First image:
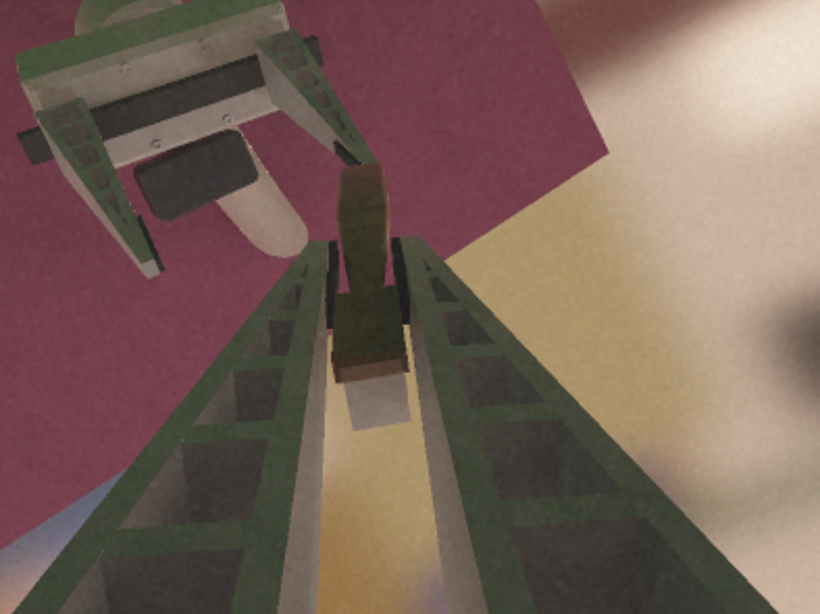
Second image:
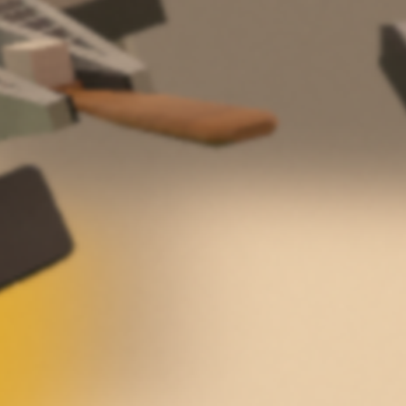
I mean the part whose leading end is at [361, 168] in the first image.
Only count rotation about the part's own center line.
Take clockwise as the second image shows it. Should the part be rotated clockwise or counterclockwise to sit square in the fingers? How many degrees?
counterclockwise, 7°
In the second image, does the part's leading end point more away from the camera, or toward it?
toward
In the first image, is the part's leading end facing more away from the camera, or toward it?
away
